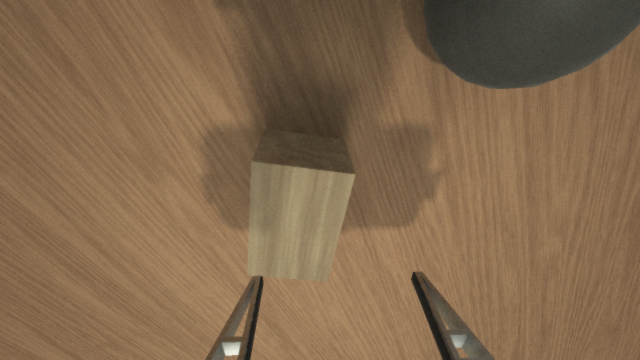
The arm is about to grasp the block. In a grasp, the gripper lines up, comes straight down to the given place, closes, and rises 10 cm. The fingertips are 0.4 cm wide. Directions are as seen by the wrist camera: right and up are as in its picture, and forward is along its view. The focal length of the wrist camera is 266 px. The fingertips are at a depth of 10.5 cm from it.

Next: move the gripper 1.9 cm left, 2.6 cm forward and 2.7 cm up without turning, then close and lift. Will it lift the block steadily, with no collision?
Yes
